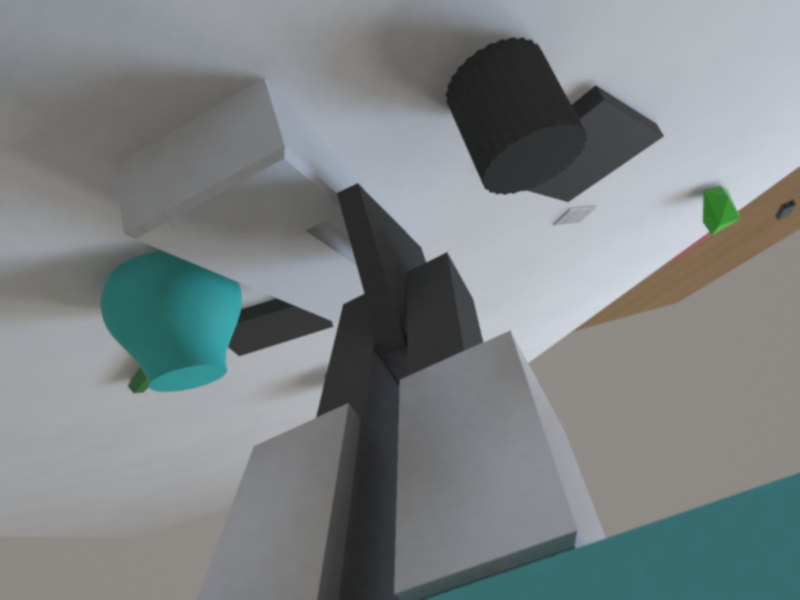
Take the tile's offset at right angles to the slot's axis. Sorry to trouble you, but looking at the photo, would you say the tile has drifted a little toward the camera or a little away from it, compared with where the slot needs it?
toward

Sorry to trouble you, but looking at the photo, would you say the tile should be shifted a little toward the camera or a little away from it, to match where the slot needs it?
away

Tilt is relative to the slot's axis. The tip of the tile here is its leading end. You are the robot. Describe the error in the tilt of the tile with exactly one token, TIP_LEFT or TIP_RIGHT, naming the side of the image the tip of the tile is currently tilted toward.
TIP_RIGHT

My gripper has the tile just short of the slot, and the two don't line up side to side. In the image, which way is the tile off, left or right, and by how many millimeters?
Right, 13.3 mm

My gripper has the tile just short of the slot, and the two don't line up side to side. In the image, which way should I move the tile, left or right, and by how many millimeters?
Left, 13.3 mm
